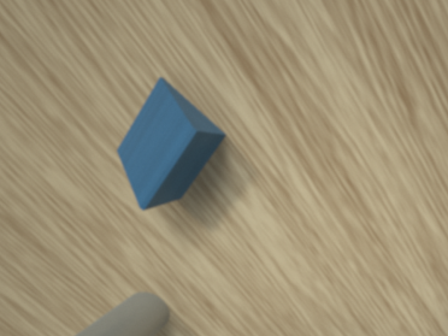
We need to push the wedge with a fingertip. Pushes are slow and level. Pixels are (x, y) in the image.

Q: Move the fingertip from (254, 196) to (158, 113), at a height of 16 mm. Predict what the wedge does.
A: It slides, and turns counterclockwise by about 55° (seen from above).
